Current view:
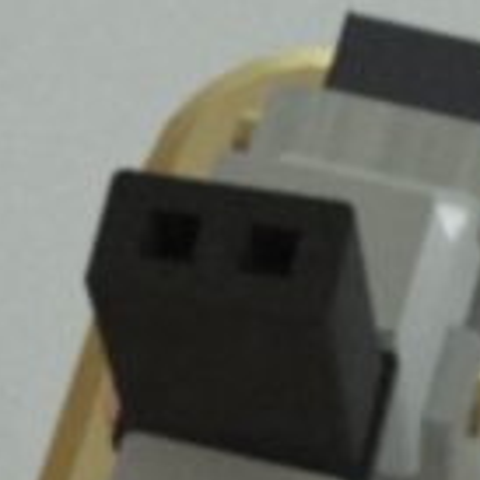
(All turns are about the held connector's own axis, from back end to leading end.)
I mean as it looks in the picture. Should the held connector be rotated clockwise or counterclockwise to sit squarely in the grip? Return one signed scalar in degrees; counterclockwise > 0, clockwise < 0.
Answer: -4
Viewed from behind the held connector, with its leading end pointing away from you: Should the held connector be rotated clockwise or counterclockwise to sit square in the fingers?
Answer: Counterclockwise
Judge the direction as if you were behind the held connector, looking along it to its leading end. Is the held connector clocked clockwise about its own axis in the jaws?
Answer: Yes
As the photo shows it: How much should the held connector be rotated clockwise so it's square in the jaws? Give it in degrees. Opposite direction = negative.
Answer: 4
